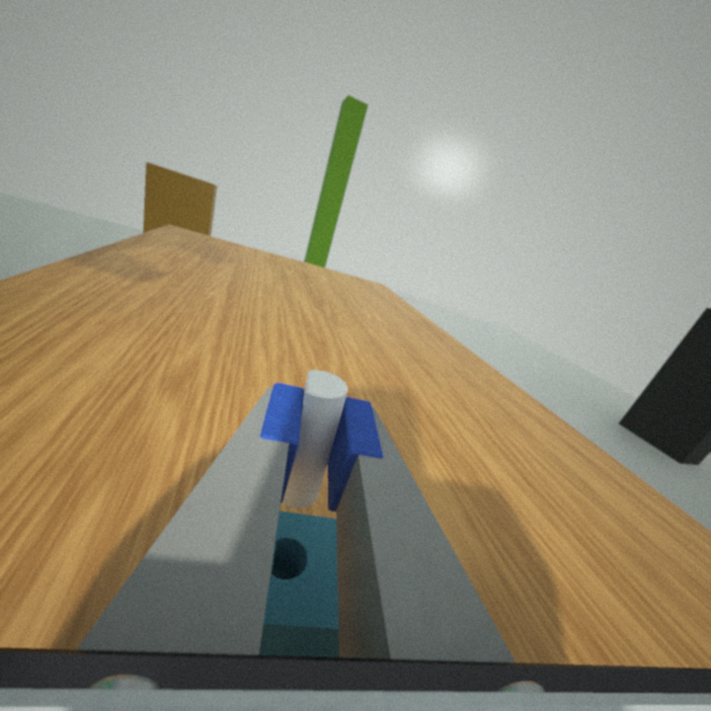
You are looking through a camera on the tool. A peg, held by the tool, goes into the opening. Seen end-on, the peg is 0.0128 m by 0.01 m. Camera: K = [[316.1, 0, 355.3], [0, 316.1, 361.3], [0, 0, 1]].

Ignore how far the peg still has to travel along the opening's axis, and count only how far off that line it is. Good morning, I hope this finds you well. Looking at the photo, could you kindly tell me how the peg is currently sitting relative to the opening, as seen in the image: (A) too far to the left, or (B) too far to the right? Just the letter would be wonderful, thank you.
A
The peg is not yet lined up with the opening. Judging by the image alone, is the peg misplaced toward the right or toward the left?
Toward the left
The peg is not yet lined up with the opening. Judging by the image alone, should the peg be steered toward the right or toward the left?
Toward the right
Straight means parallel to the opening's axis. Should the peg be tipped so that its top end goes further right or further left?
right
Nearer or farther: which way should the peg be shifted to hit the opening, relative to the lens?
Nearer
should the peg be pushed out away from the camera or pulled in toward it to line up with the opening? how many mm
pulled in toward the camera, 1.3 mm
